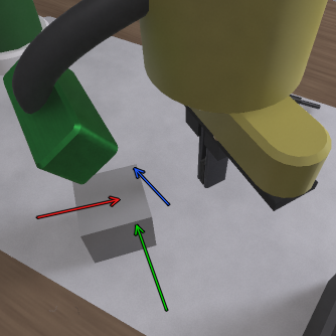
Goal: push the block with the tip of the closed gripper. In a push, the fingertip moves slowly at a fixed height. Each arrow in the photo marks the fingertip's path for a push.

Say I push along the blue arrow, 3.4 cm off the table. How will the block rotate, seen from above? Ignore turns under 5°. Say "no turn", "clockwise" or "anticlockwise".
anticlockwise
